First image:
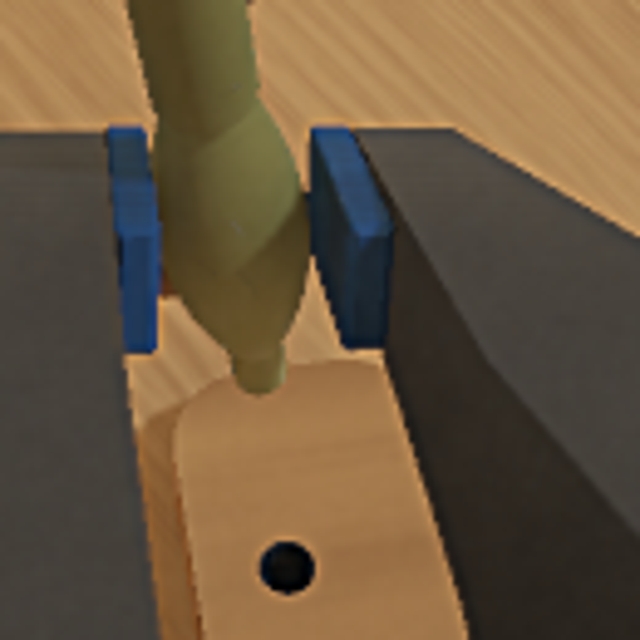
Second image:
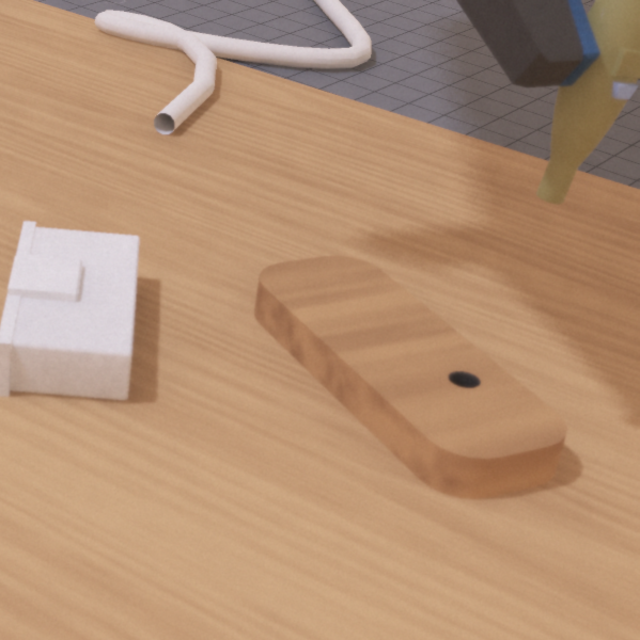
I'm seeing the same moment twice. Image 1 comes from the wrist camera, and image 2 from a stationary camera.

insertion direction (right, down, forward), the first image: [0.02, 0.61, 0.79]
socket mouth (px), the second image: (464,379)
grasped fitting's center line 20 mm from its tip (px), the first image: (230,221)
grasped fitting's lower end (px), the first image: (260,371)

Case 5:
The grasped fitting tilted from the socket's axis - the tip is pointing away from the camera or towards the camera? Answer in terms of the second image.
towards

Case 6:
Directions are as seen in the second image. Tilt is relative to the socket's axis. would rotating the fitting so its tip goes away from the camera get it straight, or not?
yes

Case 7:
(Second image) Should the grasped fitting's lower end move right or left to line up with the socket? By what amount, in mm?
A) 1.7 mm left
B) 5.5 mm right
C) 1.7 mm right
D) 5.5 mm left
D

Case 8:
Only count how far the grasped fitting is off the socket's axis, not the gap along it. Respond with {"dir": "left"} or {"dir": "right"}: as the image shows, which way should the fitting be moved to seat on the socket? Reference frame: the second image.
{"dir": "left"}
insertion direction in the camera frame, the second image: [-0.08, 0.85, 0.52]
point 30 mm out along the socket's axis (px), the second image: (507,192)
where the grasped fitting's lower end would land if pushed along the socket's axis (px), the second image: (502,389)
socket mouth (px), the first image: (287,567)
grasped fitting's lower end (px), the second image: (549,198)
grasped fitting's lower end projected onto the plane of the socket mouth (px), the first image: (233,530)
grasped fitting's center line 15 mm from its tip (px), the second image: (592,94)

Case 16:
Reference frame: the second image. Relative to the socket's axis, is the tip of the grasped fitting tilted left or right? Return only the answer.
left

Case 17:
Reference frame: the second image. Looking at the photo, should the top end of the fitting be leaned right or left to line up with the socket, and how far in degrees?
Left, 7.7°
